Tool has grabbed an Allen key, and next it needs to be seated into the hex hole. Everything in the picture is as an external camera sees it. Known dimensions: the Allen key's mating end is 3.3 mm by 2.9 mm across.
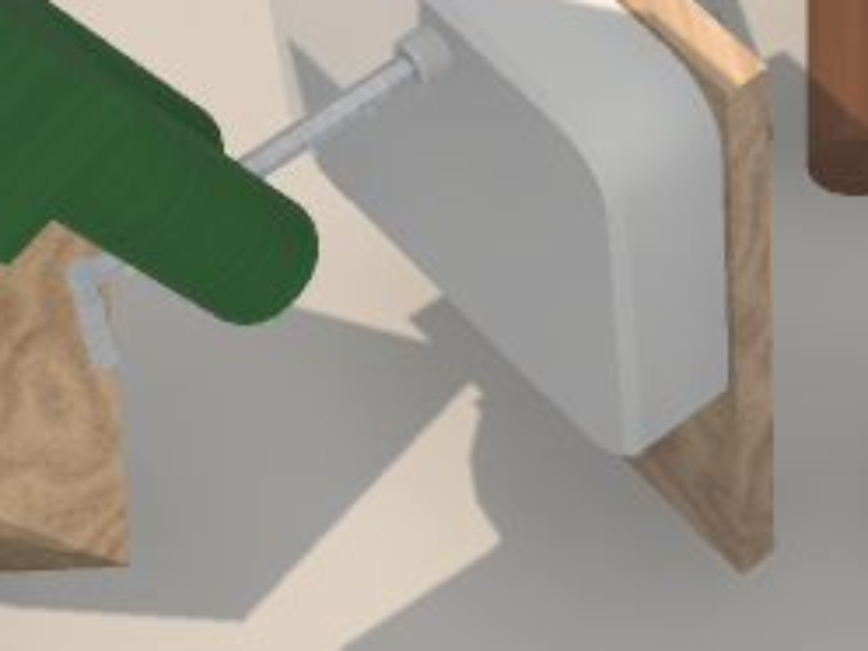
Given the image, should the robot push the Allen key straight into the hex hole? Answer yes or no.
Yes. It's lined up and straight, so guide it straight in.
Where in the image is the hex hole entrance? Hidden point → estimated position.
(408,65)
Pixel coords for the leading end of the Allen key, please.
(407,66)
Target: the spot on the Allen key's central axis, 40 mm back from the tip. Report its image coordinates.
(103,265)
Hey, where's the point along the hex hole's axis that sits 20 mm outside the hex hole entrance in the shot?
(259,162)
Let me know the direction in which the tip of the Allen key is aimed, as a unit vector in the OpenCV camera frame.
[0.74, -0.53, 0.41]
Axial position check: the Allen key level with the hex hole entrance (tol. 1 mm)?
yes
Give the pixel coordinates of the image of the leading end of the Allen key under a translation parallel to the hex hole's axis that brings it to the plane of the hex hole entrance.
(408,65)
